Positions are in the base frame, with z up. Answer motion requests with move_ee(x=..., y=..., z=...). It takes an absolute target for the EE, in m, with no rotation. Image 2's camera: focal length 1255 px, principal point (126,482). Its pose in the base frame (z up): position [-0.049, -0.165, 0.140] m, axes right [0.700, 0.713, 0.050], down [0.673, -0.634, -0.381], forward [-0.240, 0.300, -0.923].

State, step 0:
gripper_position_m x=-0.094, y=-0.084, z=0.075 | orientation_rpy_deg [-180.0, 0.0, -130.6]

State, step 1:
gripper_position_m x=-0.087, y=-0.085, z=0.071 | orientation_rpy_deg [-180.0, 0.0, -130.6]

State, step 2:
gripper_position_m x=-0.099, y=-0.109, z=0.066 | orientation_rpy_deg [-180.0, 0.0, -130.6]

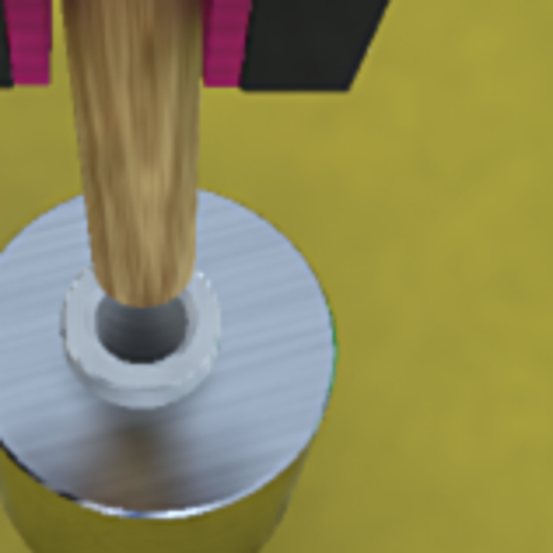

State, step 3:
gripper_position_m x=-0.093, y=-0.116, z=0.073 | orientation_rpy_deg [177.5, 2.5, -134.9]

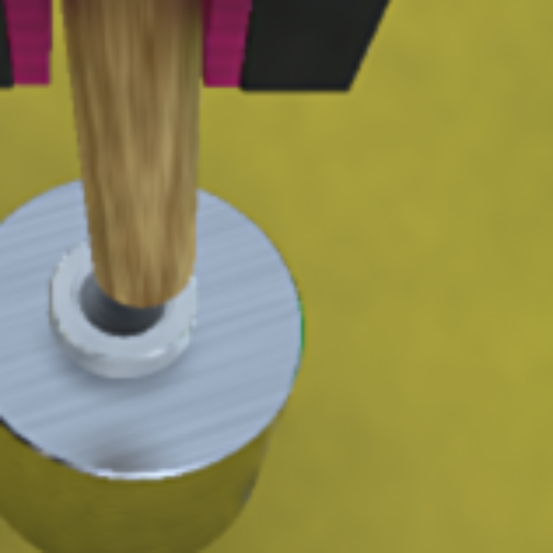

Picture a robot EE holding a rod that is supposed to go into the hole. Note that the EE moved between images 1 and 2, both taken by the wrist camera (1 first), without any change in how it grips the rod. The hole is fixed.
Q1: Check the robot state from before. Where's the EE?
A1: x=-0.093, y=-0.116, z=0.073

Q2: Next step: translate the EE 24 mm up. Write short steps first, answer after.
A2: Now at x=-0.093, y=-0.116, z=0.073
Move by x=0.000, y=0.000, z=0.024
x: -0.093 + 0.000 = -0.093
y: -0.116 + 0.000 = -0.116
z: 0.073 + 0.024 = 0.097
Final answer: move_ee(x=-0.093, y=-0.116, z=0.097)

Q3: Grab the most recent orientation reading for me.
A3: [177.5, 2.5, -134.9]
